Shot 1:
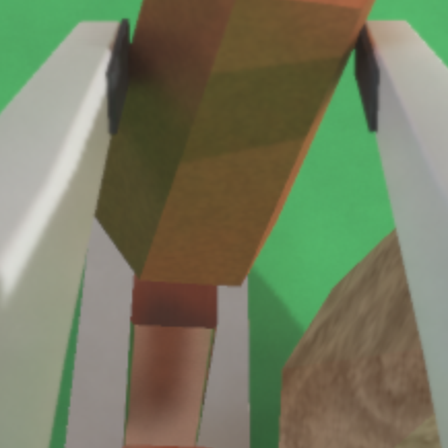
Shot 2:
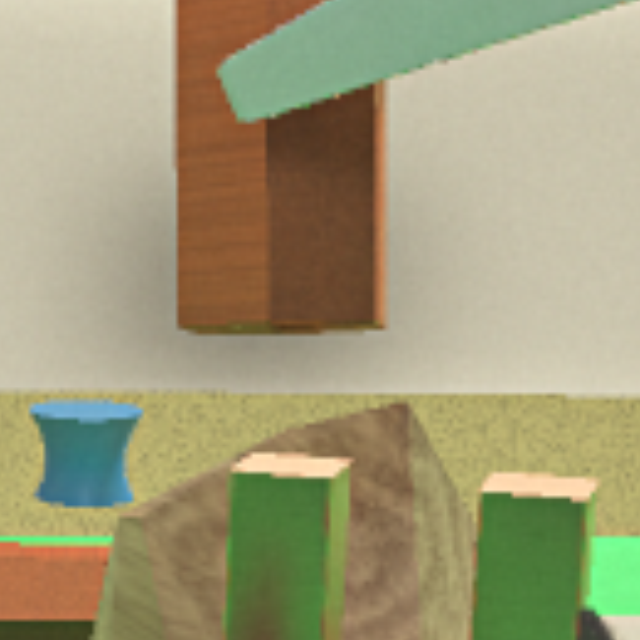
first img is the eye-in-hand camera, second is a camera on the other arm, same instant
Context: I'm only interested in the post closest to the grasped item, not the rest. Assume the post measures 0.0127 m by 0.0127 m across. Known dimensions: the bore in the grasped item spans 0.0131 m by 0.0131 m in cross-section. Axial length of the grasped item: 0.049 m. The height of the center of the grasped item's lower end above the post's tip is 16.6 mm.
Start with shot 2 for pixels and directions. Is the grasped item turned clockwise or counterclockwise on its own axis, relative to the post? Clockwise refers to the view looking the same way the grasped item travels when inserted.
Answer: clockwise

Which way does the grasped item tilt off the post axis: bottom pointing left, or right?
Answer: right

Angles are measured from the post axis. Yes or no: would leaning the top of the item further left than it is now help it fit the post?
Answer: no

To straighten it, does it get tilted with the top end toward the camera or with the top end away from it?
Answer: Top toward

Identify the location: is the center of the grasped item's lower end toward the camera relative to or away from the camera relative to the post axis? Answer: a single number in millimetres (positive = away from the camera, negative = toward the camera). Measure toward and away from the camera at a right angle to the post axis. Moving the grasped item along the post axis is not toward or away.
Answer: 0.4

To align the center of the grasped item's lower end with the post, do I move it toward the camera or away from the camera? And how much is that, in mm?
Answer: toward, 0.4 mm
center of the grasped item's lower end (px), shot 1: (183, 214)
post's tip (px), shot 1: (175, 288)
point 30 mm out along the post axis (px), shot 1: (189, 164)
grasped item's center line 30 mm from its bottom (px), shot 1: (239, 58)
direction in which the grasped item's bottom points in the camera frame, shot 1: [-0.26, 0.76, 0.60]
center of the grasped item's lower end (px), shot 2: (284, 329)
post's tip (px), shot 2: (291, 465)
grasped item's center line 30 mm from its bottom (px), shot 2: (281, 79)
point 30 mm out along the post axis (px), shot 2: (302, 219)
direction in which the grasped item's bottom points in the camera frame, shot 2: [0.02, 1.00, 0.06]
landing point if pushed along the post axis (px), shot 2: (278, 464)
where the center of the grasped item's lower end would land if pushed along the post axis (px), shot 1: (176, 278)
